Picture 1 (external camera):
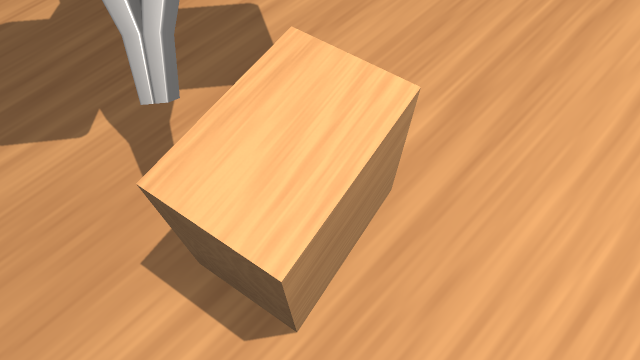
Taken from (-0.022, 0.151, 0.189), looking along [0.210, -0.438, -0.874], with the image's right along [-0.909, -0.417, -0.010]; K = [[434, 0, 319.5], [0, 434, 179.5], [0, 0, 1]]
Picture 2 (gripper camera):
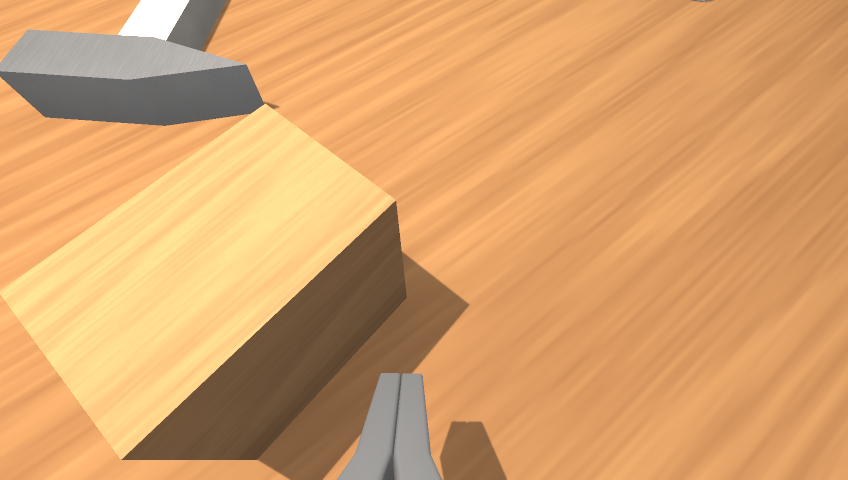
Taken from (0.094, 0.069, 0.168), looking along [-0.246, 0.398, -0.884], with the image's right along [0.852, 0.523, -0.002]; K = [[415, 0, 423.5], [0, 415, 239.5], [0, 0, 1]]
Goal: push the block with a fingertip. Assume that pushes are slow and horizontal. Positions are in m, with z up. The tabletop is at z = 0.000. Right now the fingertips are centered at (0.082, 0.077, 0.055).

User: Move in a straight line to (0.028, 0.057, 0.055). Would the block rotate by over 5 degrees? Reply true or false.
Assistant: true
